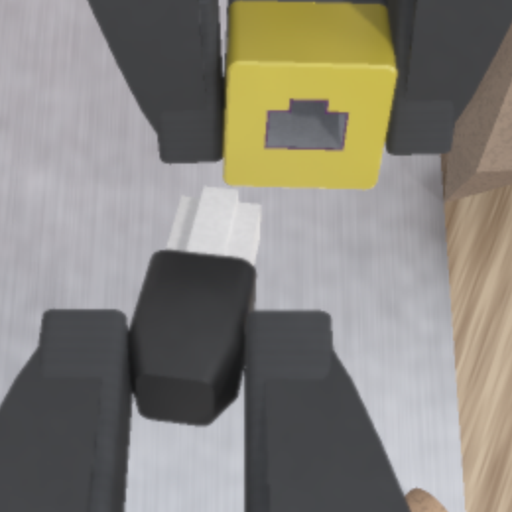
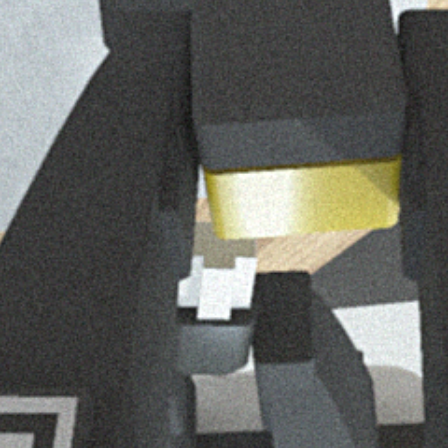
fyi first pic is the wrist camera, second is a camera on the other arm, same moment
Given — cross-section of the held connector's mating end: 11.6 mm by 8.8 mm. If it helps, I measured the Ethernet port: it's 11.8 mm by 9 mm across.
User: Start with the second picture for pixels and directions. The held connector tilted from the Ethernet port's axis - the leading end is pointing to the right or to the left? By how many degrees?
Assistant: right, 9.0°

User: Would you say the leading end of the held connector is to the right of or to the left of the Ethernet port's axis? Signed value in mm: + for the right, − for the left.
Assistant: -13.1

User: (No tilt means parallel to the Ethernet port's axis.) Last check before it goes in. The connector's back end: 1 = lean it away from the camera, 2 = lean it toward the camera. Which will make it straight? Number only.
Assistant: 1

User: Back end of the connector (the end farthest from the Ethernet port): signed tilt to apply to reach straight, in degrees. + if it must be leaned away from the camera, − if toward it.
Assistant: 3.4°
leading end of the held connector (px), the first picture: [221, 217]
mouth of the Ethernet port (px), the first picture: [306, 130]
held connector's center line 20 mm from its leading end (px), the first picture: [197, 311]
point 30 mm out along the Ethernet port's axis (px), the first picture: [314, 268]
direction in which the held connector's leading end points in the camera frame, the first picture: [0.17, -0.72, 0.67]
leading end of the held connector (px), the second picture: [219, 238]
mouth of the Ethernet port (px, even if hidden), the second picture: [299, 159]
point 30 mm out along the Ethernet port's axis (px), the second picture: [305, 263]
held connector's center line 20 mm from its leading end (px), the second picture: [211, 305]
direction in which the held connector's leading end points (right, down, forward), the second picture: [0.12, -0.68, -0.72]
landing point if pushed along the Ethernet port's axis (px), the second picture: [207, 166]
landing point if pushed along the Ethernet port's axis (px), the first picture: [222, 128]
